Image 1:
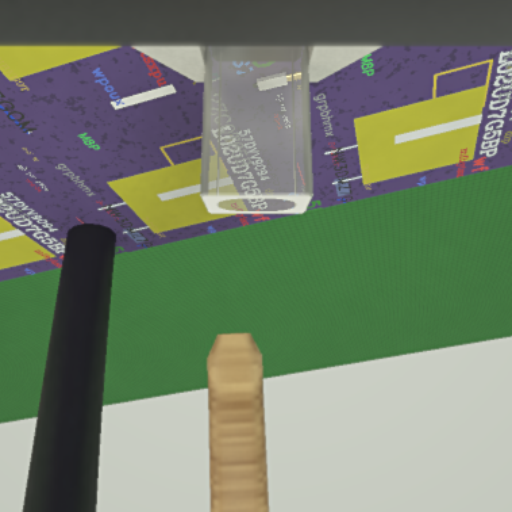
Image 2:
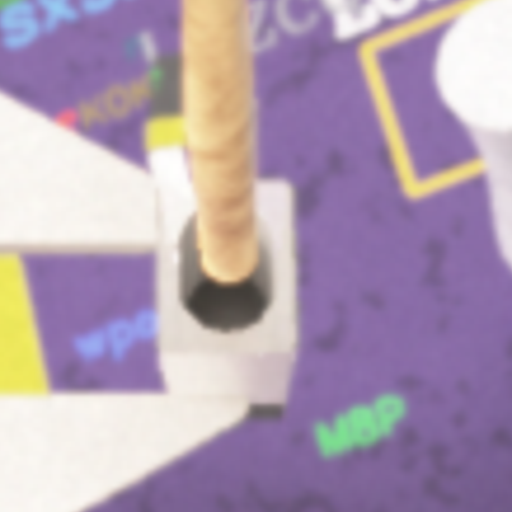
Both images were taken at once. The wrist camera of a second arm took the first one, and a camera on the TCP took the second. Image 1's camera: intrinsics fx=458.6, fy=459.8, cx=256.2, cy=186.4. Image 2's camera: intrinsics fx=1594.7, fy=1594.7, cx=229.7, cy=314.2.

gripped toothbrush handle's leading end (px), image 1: (233, 333)
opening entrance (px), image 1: (256, 205)
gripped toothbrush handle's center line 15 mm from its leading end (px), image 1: (236, 423)
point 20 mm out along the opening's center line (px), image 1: (256, 310)
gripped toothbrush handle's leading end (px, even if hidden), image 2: (229, 246)
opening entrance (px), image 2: (226, 266)
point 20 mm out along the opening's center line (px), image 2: (225, 217)
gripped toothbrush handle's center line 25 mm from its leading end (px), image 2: (223, 156)
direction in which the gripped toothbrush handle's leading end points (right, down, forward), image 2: [0.02, 0.27, 0.96]
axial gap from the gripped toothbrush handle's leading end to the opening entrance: 0.024 m
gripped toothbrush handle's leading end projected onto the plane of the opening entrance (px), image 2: (229, 301)
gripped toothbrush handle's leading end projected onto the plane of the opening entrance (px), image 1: (235, 205)

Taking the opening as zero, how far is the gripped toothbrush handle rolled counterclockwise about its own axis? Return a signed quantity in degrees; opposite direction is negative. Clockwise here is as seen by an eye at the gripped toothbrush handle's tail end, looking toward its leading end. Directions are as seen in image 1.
0

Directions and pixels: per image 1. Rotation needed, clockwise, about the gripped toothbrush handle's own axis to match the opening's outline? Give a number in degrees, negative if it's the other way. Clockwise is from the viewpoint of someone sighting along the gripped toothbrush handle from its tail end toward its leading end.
0

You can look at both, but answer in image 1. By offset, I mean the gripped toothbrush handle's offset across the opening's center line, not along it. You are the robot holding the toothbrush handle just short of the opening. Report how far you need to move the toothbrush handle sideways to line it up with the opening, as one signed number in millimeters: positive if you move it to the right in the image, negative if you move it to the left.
+4 mm

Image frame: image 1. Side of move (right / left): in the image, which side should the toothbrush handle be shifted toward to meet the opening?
Right

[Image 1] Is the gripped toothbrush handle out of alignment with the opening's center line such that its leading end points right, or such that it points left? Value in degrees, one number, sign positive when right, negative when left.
-3

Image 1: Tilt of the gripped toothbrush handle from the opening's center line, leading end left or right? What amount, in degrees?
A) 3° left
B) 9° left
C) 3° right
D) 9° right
A

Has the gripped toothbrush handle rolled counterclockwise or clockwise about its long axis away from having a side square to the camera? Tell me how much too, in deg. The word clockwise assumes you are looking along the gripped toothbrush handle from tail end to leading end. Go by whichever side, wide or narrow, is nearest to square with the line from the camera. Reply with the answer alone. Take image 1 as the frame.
counterclockwise, 3°

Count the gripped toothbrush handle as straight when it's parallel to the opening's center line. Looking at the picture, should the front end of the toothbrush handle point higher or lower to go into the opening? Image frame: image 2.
higher

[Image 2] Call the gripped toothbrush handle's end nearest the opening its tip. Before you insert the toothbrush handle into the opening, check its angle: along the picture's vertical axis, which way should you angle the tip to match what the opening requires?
Up
